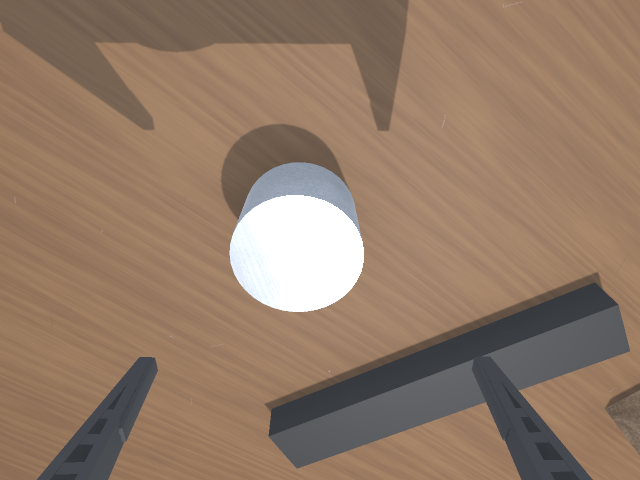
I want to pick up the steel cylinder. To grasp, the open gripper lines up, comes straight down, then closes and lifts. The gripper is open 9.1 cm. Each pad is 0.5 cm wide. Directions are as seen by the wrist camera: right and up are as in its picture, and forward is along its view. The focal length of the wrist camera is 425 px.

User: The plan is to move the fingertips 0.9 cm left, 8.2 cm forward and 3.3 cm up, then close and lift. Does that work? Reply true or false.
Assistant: true

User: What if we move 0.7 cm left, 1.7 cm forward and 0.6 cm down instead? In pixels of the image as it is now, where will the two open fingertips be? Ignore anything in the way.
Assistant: (155, 368) and (433, 367)

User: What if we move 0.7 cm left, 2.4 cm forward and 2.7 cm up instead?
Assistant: (163, 263) and (427, 263)
